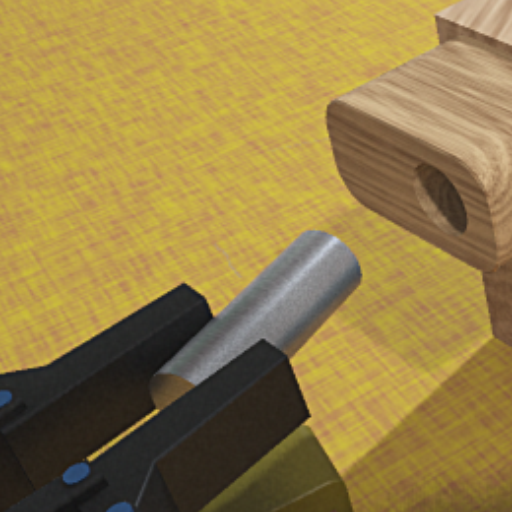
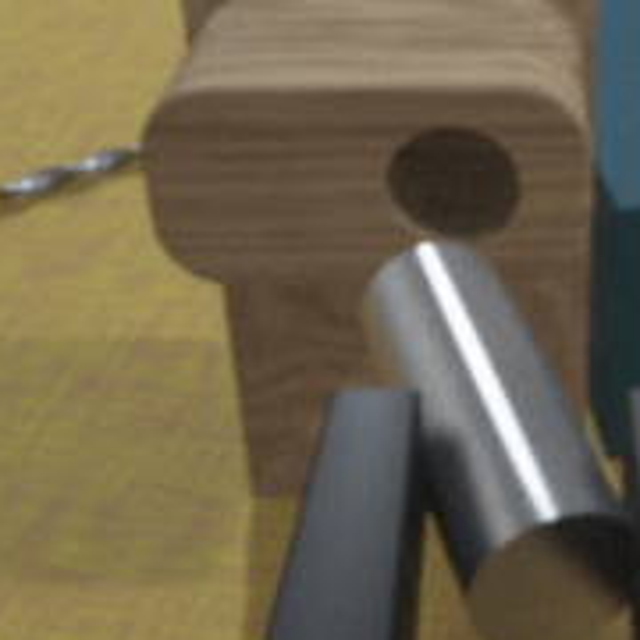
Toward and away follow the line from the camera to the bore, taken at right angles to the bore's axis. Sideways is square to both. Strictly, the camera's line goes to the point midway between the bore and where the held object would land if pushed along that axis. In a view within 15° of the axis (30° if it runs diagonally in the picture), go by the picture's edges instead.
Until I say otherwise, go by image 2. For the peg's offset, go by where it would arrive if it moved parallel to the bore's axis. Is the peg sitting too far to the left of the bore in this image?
Yes
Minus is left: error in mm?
-1.2 mm
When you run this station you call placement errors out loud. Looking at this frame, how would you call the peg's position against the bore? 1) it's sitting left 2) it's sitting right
1
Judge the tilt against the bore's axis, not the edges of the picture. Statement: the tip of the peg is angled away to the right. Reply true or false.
false
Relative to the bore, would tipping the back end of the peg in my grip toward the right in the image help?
No
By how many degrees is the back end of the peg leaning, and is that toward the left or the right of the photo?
18°, toward the right.
